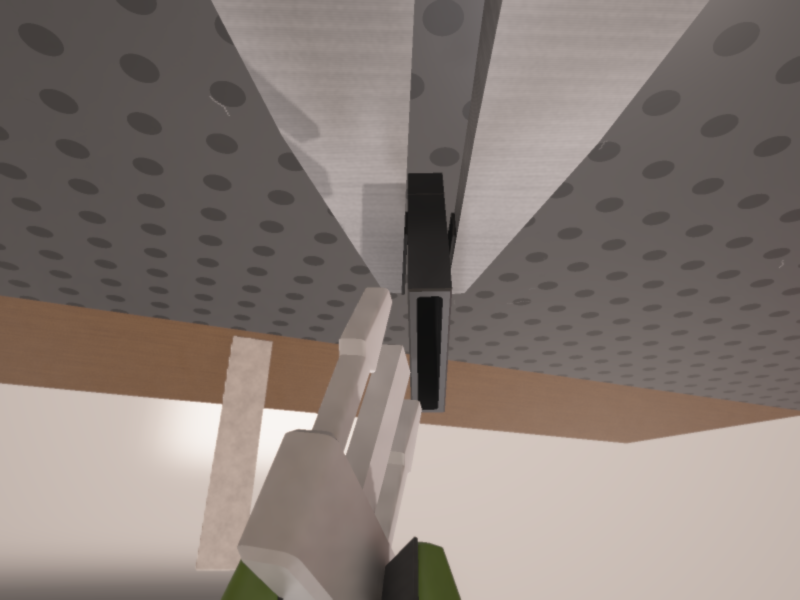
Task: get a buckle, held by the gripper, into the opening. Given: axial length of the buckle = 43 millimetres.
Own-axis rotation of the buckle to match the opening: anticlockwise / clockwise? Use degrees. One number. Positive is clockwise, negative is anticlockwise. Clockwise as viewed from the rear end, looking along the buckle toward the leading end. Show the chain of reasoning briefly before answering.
Across its leading end, its midline runs from [385, 356] to [407, 357]
Matched to the opening, that would run from [385, 354] to [407, 358]
So it's rolled about 9° anticlockwise
Final answer: 9

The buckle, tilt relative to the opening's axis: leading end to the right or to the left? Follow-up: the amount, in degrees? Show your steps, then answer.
Leading end at [396, 356]
30 mm back along its center line: [350, 518]
If it were straight, that would be at [393, 525]
The difference has a component of 42.8 px to the left
At about 7.02 px/mm, that's 42.8 / 7.02 = 6.1 mm
Its rear end leans asin(6.1 / 30) = 12° that way, so its leading end points to the right
Final answer: Right, 12°

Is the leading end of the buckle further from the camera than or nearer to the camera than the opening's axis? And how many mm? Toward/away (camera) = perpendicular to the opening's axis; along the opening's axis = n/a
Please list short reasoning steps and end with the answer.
Leading end at [396, 356], opening at [428, 360]
Gap along the axis ≈ 7.6 mm
Pushed straight in, it lands at [397, 324]
Its miss has a component of 35.9 px nearer to the camera
Scale that way ≈ 3.12 px/mm
Offset = 35.9 / 3.12 = 11.5 mm
Final answer: Nearer, 11.5 mm

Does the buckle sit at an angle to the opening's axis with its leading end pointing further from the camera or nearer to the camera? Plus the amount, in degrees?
Further, 2°
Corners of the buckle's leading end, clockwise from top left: [364, 287], [388, 287], [422, 411], [402, 409]
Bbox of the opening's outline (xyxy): [416, 296, 443, 409]
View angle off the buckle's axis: 53°
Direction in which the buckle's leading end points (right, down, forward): [0.21, -0.69, 0.69]
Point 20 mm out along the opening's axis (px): [431, 449]
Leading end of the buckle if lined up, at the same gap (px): [429, 391]
